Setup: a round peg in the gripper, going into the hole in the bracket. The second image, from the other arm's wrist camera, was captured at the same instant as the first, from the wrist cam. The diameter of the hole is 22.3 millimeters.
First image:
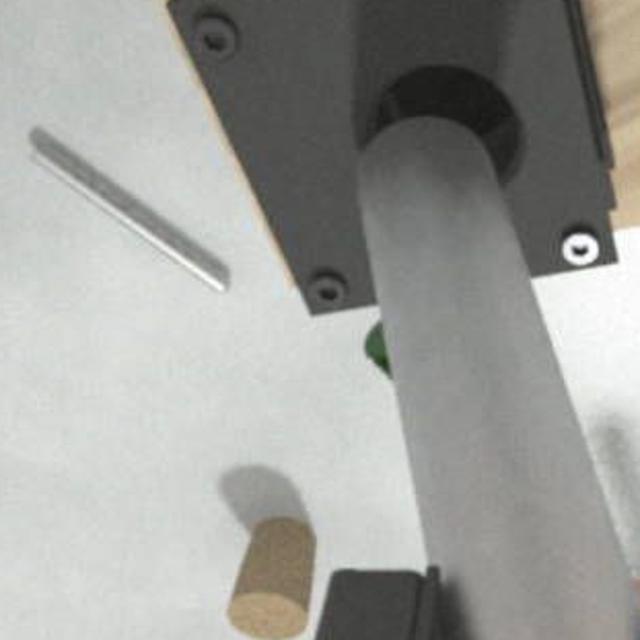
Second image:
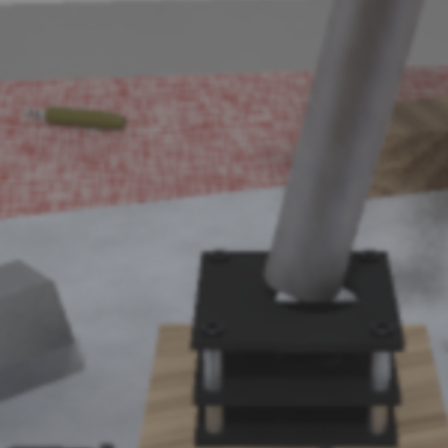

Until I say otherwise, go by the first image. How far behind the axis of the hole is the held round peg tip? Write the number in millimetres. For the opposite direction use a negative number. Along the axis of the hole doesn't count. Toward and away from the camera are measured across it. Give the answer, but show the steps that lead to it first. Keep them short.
The first image: tip at (425, 180), hole at (446, 137)
The second image: tip at (302, 282), hole at (316, 293)
Let g be the gap along the axis, d the offset away from the first image's camera, and s the offset to the right in the first image
s ≈ -2.2 mm
In the first image it looks 6.7 mm out along the axis: 0.51 g + 0.86 d + 0.01 s = 6.7
In the second image it looks 2.9 mm out along the axis: 0.9 g - 0.41 d - 0.16 s = 2.9
Solving: g = 5.0 mm, d = 4.8 mm
So: 4.8

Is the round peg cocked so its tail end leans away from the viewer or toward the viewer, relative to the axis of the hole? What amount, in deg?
toward, 3°
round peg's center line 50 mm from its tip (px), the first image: (480, 390)
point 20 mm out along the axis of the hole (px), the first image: (436, 211)
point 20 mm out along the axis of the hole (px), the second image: (317, 225)
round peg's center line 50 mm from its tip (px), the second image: (349, 106)
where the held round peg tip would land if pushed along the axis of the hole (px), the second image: (301, 298)
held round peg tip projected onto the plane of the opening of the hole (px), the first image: (428, 162)

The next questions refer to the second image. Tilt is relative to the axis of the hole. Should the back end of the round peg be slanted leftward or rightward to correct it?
It should be slanted leftward.

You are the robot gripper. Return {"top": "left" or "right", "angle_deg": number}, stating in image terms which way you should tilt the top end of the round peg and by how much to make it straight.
{"top": "left", "angle_deg": 13}
